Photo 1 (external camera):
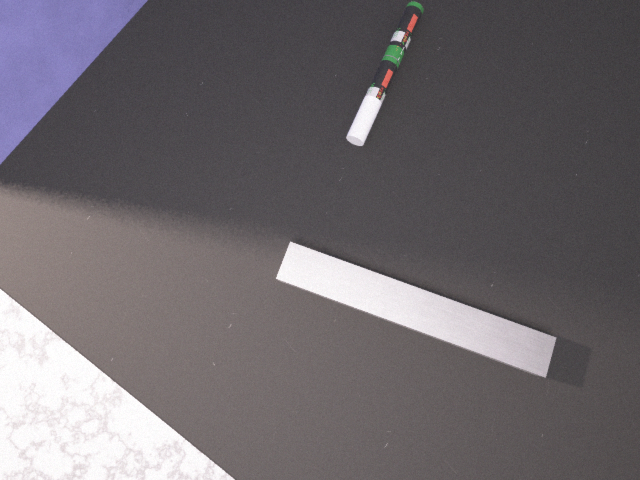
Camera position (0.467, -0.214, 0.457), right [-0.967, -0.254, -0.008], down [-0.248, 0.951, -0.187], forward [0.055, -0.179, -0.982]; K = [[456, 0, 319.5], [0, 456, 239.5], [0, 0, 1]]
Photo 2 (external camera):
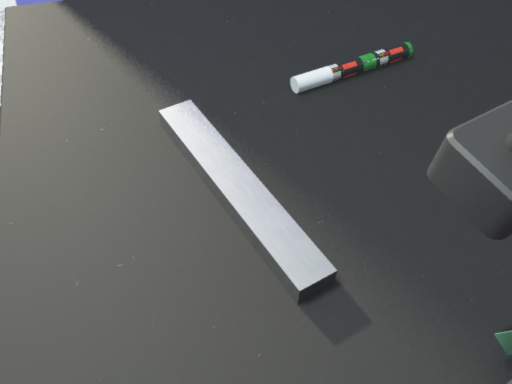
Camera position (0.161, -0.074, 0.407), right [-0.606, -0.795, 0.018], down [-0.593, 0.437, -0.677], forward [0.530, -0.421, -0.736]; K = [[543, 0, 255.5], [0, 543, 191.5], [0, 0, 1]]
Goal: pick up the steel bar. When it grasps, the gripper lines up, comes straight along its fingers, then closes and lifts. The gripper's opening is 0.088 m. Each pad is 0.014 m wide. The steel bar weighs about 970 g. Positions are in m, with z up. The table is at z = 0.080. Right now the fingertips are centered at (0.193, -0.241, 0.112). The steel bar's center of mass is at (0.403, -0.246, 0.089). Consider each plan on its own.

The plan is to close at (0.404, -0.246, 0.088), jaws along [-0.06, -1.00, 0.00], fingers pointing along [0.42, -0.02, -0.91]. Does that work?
Yes.

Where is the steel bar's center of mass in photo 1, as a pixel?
(412, 308)

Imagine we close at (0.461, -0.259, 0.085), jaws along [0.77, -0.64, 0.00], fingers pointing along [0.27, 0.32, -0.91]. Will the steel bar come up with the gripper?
No.

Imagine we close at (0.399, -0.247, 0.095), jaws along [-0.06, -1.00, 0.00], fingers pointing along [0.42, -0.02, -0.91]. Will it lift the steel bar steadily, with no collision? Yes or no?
Yes

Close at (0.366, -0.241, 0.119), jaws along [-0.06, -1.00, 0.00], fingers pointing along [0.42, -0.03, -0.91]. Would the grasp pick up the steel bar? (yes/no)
no
